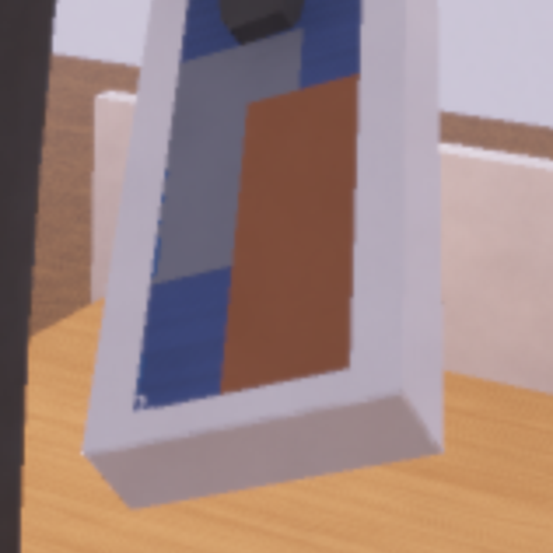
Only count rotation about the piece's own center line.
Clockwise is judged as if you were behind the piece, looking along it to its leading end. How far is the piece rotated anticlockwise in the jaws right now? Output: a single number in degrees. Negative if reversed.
4
